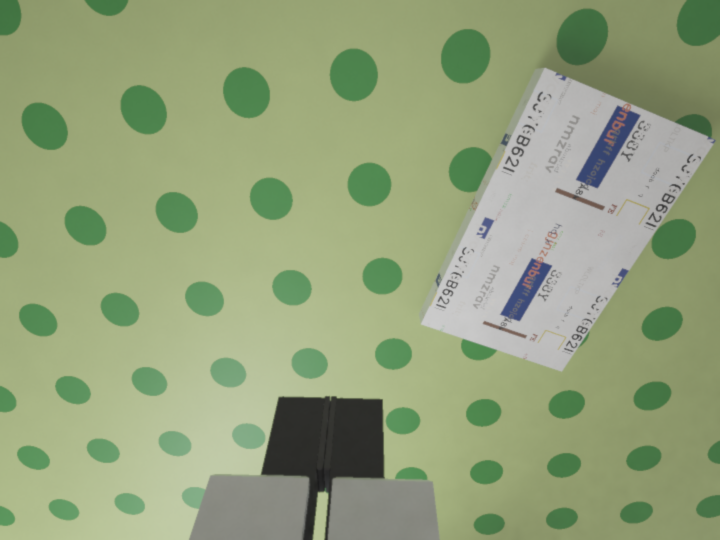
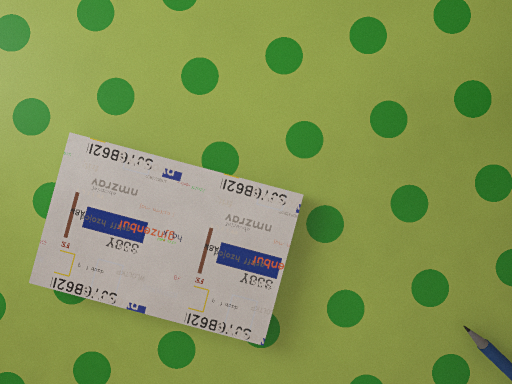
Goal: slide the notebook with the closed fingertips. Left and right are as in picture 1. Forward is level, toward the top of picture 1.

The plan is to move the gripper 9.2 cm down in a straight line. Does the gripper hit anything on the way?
No
